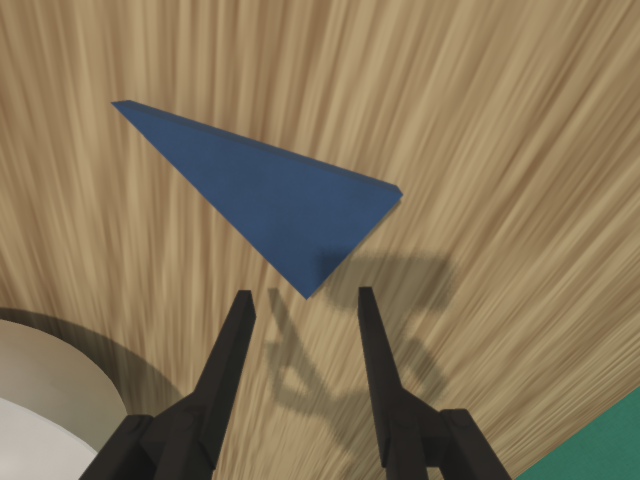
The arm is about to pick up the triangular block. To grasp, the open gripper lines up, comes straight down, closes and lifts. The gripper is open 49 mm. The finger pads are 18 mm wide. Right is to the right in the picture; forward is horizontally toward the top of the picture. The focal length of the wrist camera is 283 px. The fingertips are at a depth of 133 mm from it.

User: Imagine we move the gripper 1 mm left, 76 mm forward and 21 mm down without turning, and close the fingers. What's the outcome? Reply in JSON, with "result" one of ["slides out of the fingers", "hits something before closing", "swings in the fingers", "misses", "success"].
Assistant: {"result": "hits something before closing"}

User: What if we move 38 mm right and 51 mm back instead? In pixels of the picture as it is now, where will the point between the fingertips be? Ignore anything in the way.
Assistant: (375, 371)

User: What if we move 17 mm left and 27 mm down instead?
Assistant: (276, 268)

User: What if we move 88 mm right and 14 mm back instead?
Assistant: (484, 323)

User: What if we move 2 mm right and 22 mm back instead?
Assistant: (310, 335)

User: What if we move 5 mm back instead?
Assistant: (306, 310)

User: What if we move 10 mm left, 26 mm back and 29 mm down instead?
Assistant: (291, 301)

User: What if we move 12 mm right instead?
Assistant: (331, 302)
